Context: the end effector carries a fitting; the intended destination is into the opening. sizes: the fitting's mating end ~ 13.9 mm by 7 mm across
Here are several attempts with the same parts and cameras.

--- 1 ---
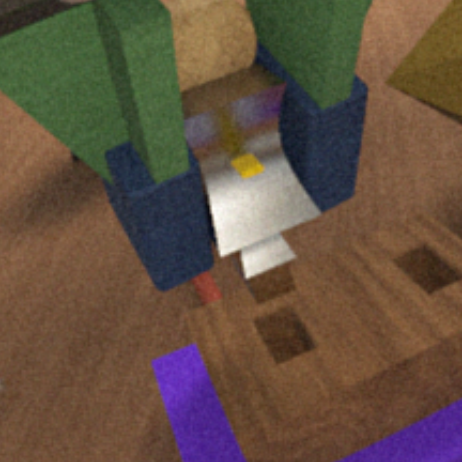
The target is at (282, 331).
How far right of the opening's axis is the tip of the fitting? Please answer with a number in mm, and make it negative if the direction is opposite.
-0.1
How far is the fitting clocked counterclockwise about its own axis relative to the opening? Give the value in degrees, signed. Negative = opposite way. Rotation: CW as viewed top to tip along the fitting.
0
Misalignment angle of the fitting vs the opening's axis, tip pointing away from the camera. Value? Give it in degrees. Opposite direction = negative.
0
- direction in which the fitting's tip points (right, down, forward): [0.26, 0.86, 0.44]

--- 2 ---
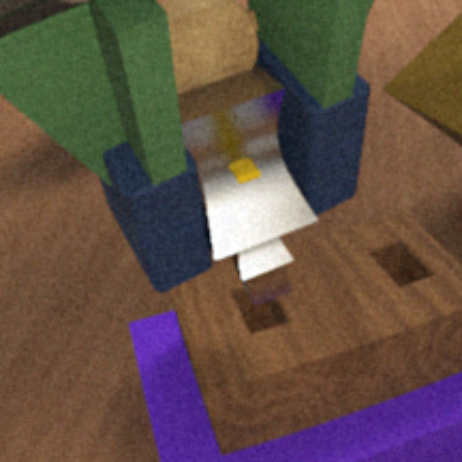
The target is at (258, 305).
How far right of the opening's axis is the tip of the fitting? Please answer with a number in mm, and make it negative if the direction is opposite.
1.5
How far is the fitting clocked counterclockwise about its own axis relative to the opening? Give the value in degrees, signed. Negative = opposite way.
0
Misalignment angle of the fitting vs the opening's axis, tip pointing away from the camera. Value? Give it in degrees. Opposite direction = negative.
0
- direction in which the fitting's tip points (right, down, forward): [0.24, 0.86, 0.46]

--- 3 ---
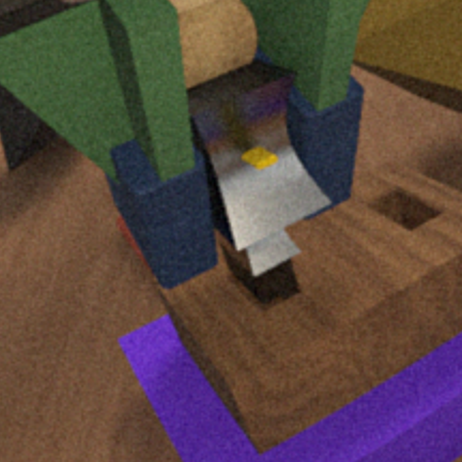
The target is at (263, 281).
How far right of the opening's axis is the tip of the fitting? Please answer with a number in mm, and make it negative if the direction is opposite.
0.1
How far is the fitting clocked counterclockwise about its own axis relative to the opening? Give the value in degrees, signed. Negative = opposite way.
0
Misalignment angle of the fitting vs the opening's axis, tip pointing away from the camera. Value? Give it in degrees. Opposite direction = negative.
0
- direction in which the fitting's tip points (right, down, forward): [0.26, 0.86, 0.43]

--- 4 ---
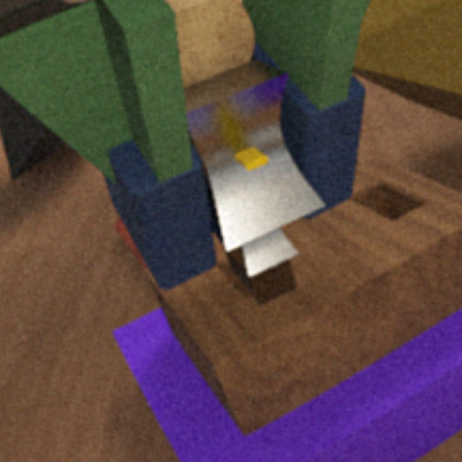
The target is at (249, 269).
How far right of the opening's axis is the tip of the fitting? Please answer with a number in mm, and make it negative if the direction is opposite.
1.8
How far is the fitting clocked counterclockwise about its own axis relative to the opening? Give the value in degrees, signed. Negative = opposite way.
-4
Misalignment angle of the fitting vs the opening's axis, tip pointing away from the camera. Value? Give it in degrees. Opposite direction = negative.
0
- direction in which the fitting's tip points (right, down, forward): [0.27, 0.87, 0.42]

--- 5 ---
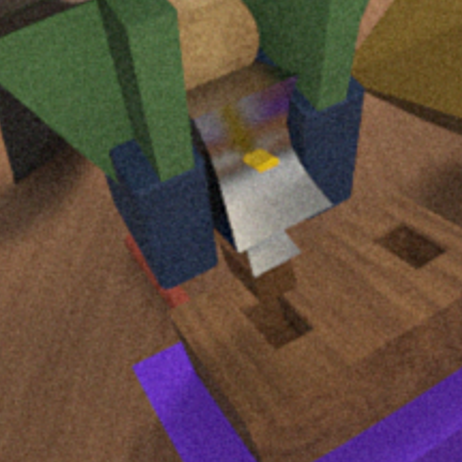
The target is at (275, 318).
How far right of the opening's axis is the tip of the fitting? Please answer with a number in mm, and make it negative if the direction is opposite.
0.0
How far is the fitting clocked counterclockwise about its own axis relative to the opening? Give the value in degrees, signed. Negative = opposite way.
0
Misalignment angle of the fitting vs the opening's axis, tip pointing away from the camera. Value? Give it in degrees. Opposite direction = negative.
0
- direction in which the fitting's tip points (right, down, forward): [0.26, 0.86, 0.44]

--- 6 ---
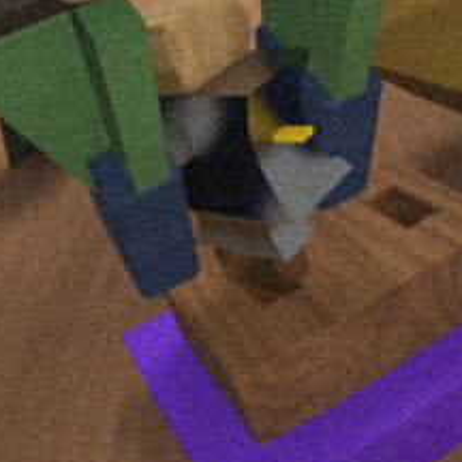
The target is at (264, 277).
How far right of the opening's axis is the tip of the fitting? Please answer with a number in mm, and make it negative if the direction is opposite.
0.9
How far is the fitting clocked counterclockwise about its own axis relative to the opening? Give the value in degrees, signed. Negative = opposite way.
25
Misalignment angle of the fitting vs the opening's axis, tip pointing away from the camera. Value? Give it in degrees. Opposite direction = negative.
0
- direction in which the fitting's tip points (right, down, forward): [0.32, 0.84, 0.45]

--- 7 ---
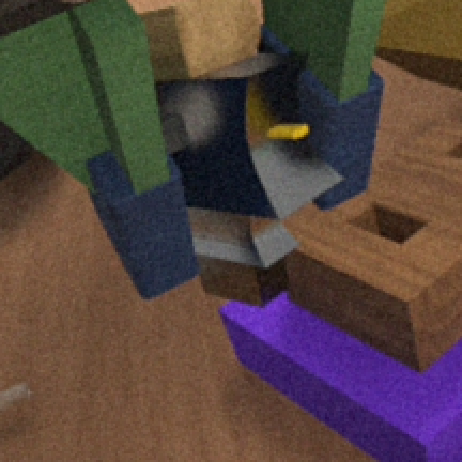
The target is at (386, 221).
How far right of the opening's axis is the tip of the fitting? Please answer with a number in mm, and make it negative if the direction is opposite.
-27.3
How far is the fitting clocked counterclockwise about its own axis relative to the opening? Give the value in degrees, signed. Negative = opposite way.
13
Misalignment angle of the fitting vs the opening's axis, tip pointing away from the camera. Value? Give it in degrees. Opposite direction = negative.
-8
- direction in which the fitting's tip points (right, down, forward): [0.20, 0.93, 0.32]

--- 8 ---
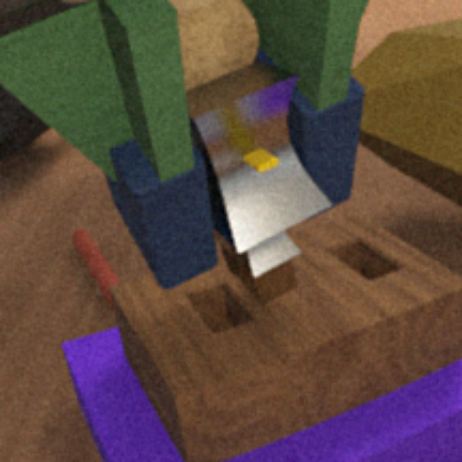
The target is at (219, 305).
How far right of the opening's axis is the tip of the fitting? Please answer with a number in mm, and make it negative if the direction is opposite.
8.0
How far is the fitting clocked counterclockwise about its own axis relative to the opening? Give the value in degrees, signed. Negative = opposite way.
-1
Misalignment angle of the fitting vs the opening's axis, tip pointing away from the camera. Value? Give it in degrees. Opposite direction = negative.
5
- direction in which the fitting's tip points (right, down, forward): [0.26, 0.86, 0.44]
